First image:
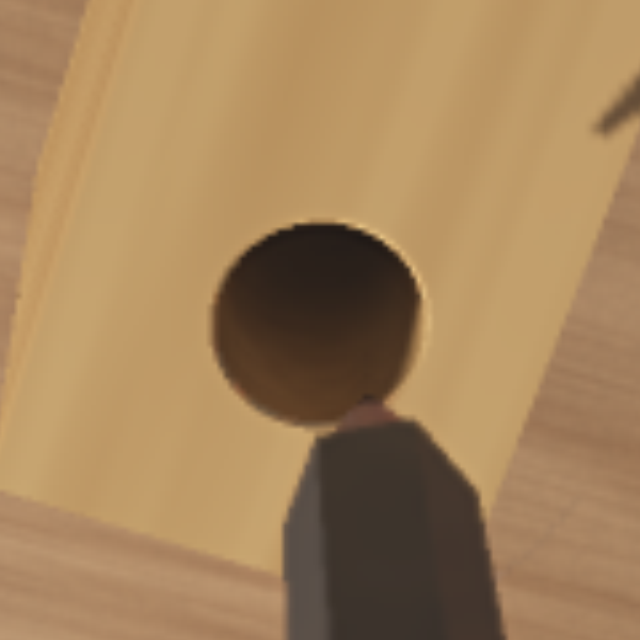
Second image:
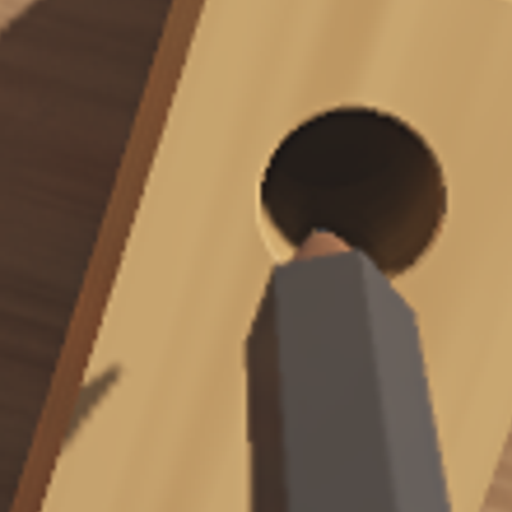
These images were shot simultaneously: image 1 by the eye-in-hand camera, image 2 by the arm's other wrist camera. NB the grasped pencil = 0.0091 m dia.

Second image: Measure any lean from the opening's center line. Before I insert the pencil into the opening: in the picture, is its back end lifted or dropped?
Dropped
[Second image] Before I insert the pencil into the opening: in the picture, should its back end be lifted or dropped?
Lifted
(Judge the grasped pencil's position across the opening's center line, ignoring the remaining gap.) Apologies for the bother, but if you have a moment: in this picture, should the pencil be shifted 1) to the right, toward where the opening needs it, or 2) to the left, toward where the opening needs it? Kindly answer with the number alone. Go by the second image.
1
